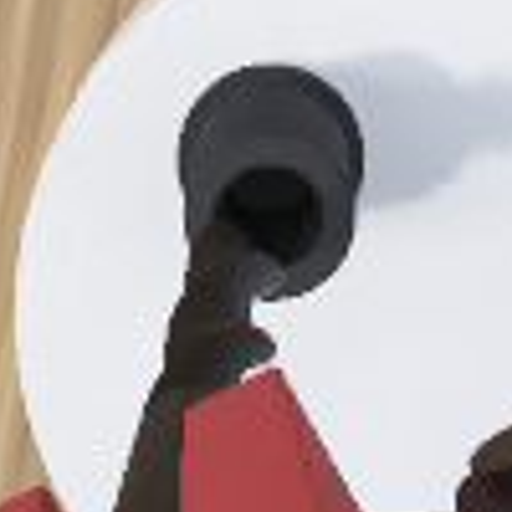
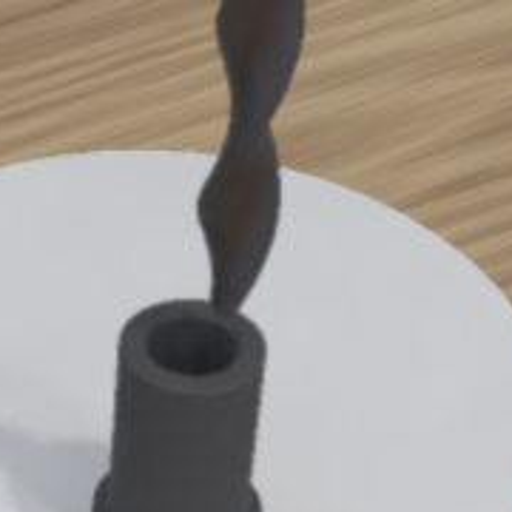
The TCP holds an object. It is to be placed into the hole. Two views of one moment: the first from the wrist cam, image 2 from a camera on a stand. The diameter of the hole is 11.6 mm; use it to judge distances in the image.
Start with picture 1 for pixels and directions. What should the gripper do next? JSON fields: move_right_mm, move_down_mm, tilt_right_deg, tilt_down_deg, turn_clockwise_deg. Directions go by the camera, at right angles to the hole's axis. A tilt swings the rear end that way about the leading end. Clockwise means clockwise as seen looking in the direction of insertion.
{"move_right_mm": 3.2, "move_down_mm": -1.9, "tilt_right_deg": 2, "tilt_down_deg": 1, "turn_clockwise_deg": 0}
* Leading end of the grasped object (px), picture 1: (238, 257)
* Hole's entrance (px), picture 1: (269, 219)
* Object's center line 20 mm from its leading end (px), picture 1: (227, 309)
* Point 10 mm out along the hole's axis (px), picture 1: (269, 243)
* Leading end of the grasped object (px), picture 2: (228, 291)
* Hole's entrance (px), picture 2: (192, 343)
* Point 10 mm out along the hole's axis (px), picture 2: (198, 278)
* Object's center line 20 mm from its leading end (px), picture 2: (244, 156)
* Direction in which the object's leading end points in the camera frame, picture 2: [-0.02, 0.65, 0.76]
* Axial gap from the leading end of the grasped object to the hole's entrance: 9 mm
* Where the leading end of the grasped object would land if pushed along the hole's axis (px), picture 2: (222, 348)
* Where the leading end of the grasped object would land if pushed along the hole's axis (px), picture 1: (239, 235)
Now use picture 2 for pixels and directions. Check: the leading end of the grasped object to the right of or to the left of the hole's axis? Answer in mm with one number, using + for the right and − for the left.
+4
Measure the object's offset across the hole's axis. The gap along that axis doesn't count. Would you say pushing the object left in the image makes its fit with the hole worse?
No
